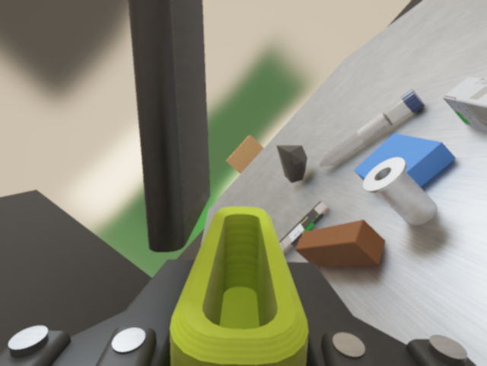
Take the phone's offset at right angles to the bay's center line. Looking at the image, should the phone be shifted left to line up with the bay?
No

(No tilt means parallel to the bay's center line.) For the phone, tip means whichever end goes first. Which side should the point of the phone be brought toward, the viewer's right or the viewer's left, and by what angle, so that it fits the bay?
The viewer's left, 2°

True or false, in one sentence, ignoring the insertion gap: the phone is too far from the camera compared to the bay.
True, it is too far from the camera.

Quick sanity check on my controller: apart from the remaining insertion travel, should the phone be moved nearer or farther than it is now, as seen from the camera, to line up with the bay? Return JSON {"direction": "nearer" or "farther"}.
{"direction": "nearer"}

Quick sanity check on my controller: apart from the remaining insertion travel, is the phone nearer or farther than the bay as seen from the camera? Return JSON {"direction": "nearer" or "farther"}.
{"direction": "farther"}
